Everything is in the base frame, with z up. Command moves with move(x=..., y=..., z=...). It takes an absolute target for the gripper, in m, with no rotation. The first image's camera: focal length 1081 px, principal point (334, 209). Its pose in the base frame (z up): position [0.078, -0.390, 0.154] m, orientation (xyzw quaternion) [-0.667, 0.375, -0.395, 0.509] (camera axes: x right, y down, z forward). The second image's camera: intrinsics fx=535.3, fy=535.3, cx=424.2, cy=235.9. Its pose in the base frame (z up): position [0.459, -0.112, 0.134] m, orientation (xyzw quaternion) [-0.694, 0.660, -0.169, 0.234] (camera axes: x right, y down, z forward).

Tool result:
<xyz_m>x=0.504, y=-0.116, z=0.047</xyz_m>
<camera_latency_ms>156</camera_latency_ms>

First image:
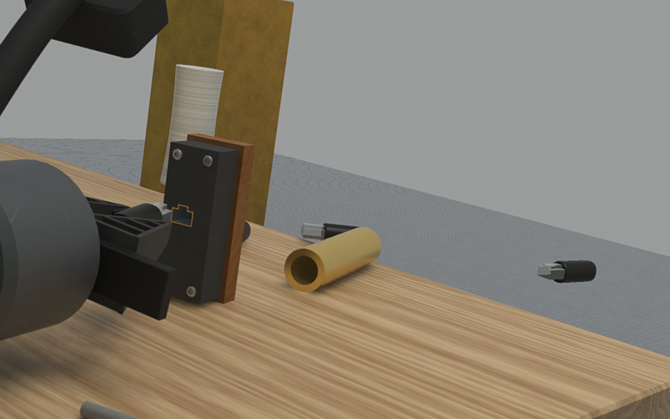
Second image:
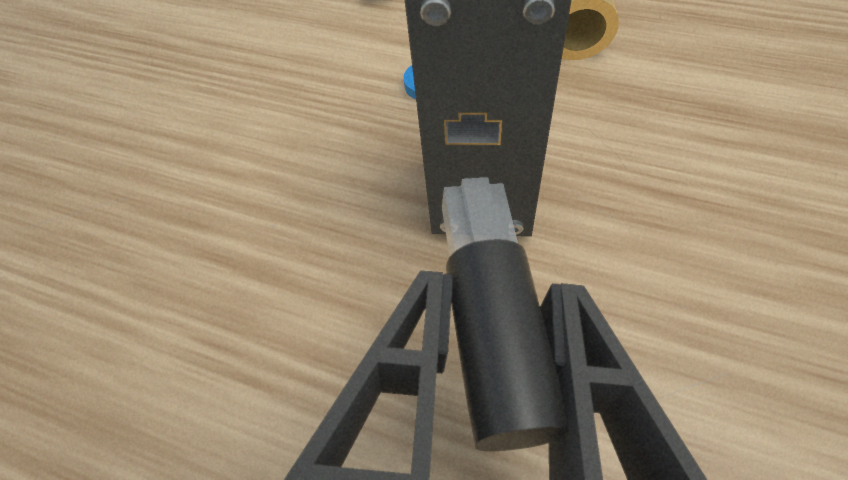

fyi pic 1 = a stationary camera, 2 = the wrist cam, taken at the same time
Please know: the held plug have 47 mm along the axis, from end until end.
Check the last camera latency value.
156 ms
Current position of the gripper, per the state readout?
x=0.504, y=-0.116, z=0.047
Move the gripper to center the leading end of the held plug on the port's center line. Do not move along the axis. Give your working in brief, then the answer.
Now at x=0.504, y=-0.116, z=0.047
Move by x=0.000, y=0.000, z=-0.004
x: 0.504 + 0.000 = 0.504
y: -0.116 + 0.000 = -0.116
z: 0.047 - 0.004 = 0.043
Answer: move(x=0.504, y=-0.116, z=0.043)
